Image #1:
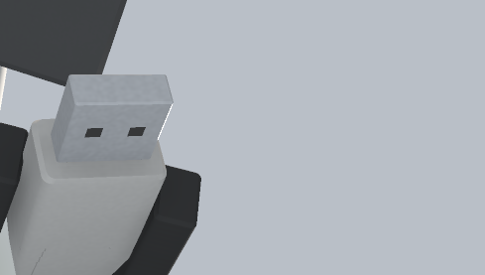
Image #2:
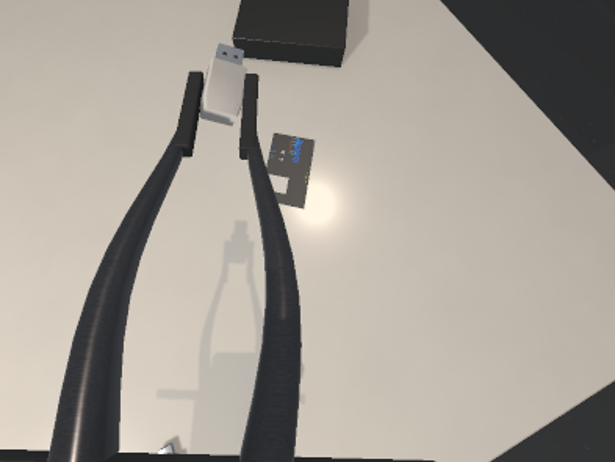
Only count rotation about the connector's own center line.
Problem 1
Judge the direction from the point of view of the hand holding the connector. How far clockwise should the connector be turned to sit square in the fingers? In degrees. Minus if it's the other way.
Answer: -18
